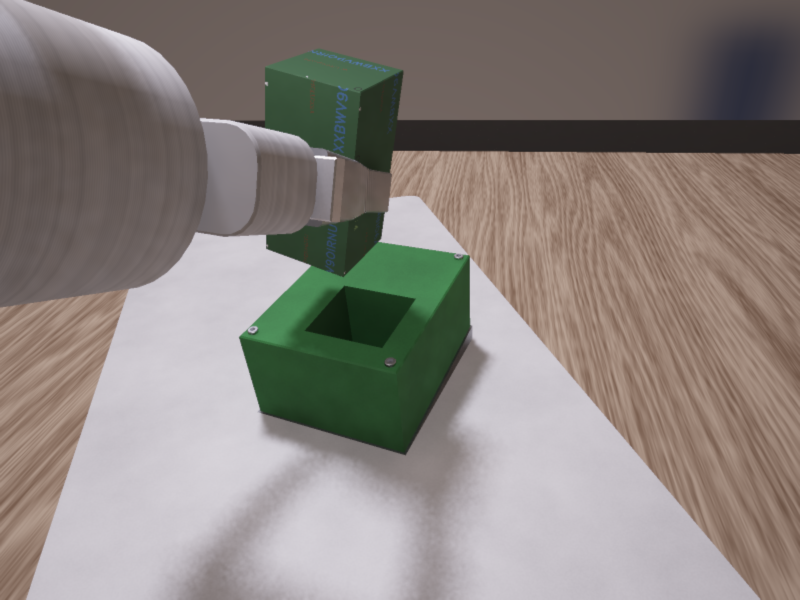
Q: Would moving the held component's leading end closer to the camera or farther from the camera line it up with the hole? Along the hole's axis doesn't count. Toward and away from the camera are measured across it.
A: Closer
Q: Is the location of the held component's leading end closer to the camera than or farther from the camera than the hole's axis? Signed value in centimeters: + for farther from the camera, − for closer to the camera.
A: 1.61
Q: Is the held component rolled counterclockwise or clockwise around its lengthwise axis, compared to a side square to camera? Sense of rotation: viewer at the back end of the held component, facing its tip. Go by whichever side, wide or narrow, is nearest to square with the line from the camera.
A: Clockwise
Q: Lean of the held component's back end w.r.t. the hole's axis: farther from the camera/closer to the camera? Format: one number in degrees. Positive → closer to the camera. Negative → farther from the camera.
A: 4
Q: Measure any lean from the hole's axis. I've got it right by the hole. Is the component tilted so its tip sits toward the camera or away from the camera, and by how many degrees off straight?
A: Tip away from the camera, 4°
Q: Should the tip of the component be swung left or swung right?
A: It should be swung right.
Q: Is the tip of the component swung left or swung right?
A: It's swung left.
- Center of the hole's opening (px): (361, 314)
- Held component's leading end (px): (325, 244)
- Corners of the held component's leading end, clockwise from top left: (265, 249), (310, 215), (381, 239), (343, 278)
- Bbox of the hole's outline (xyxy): [304, 285, 416, 348]
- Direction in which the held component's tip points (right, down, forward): [-0.13, 0.80, 0.59]
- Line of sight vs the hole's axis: 54°
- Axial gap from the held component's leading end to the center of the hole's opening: 3.58 cm
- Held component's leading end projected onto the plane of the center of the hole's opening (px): (335, 301)
